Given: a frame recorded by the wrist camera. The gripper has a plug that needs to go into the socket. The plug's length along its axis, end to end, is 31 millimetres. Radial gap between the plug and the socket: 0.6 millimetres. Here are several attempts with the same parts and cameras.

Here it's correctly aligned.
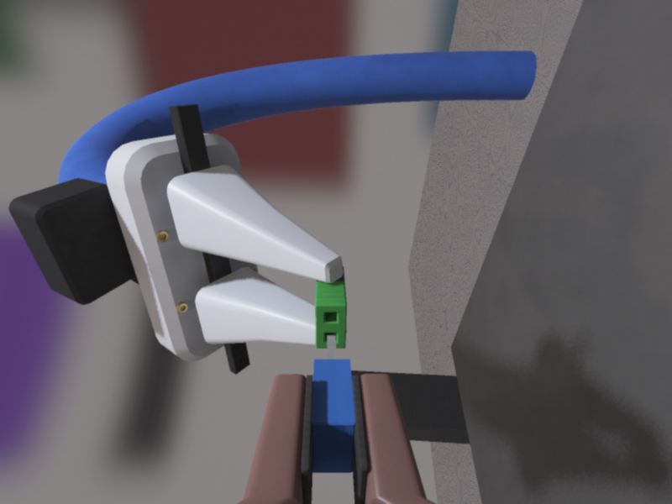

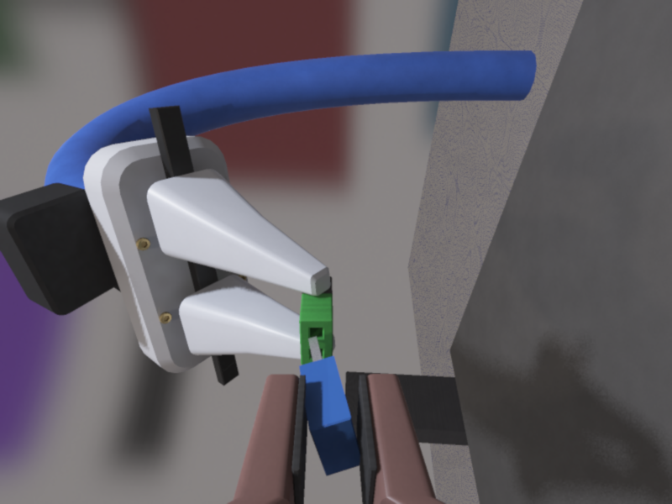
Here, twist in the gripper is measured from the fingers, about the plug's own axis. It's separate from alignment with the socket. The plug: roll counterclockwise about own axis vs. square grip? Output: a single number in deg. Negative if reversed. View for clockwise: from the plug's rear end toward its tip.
12
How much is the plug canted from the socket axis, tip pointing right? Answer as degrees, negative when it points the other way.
-10
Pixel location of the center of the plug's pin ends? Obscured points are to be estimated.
(316, 350)
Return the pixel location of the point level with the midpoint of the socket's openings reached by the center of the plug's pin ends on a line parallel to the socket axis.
(316, 345)

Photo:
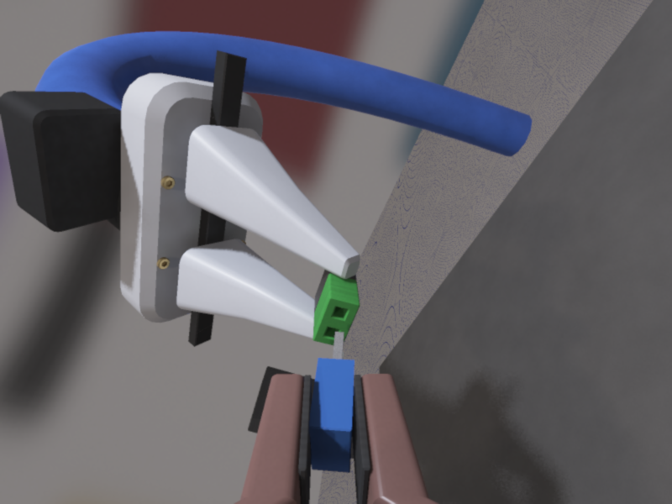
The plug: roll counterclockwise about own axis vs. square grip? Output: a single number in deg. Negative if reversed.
1
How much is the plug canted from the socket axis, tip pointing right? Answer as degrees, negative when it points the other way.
6
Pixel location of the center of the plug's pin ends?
(339, 345)
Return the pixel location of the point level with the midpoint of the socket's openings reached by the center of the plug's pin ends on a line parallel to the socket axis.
(338, 328)

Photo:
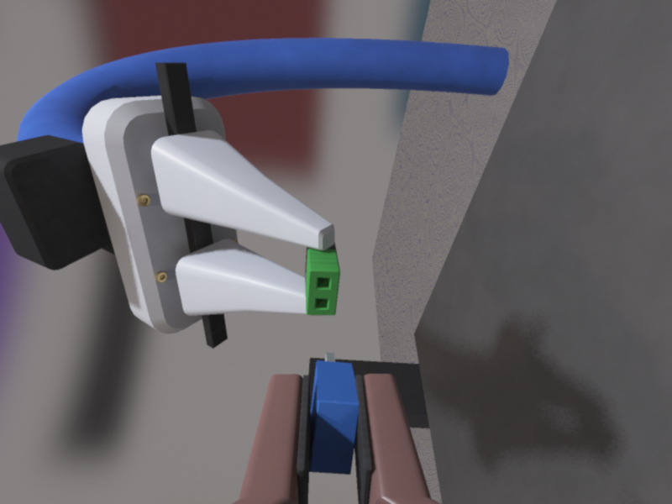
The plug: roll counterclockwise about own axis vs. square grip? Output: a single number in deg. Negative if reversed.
-6
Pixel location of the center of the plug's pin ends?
(328, 369)
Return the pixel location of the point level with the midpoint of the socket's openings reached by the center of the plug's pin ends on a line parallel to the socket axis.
(324, 329)

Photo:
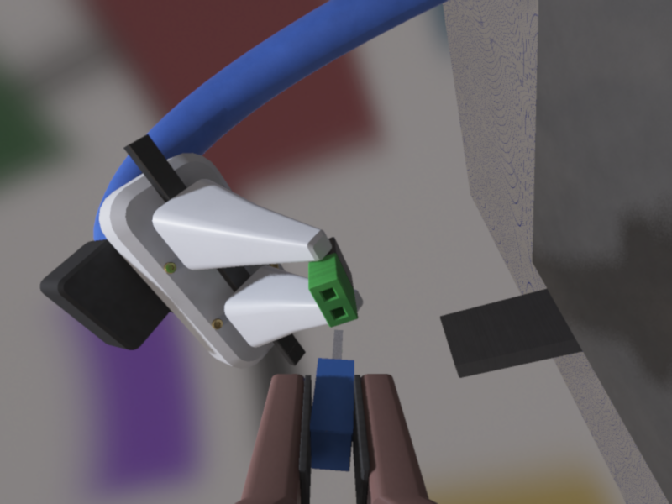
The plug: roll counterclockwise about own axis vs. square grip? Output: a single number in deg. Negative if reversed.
0
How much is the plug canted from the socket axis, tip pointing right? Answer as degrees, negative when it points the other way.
7
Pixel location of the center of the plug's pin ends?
(338, 342)
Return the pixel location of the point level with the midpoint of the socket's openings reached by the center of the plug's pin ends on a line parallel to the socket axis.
(336, 318)

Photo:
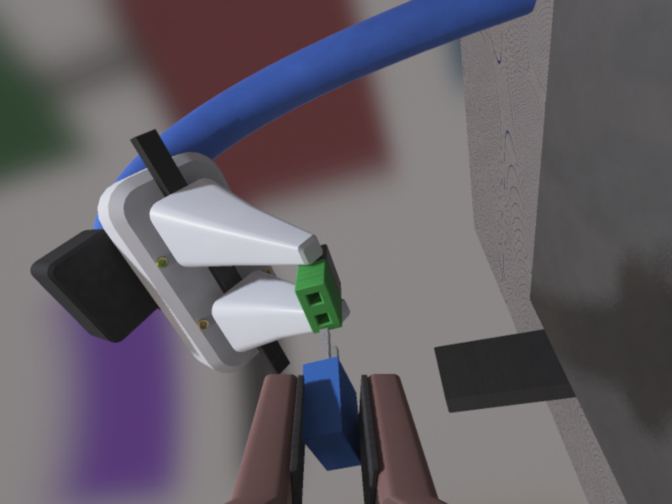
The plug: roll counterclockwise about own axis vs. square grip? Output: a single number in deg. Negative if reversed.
19
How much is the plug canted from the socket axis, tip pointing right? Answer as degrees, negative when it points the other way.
-3
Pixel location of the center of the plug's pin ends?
(329, 340)
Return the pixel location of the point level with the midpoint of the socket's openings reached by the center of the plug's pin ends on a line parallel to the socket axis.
(329, 321)

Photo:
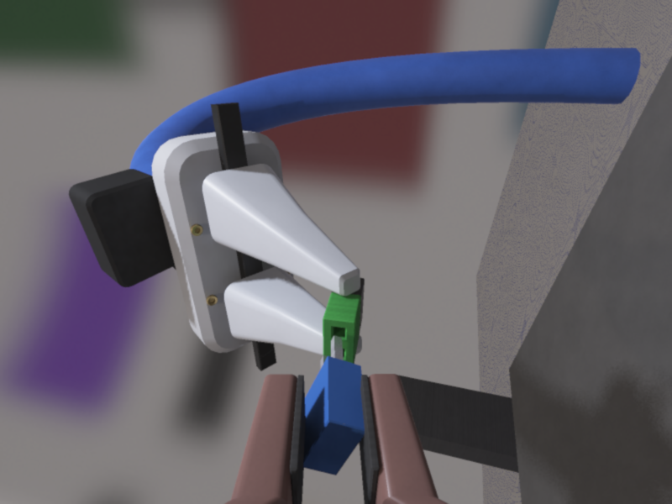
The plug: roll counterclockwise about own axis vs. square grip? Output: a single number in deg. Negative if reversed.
-22
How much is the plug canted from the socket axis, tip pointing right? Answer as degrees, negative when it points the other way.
-11
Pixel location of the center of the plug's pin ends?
(330, 349)
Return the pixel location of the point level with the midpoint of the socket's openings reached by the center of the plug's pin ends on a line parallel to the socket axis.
(332, 342)

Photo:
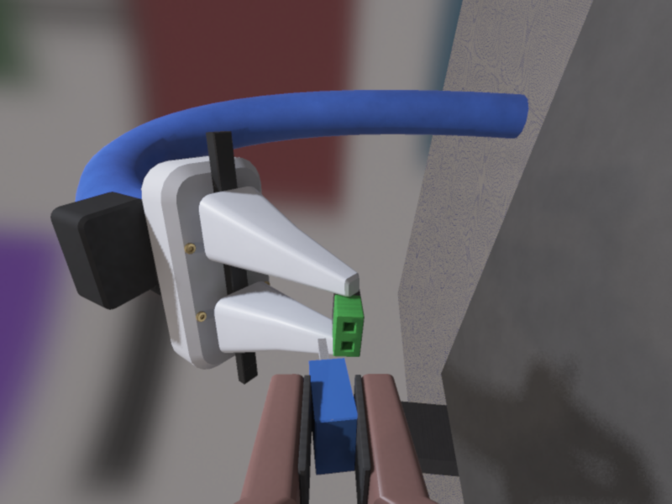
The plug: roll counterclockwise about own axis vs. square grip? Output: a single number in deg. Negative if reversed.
0
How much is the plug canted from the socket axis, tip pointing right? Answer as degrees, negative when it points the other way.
-6
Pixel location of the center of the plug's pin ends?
(321, 352)
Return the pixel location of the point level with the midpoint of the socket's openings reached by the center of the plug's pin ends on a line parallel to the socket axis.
(322, 316)
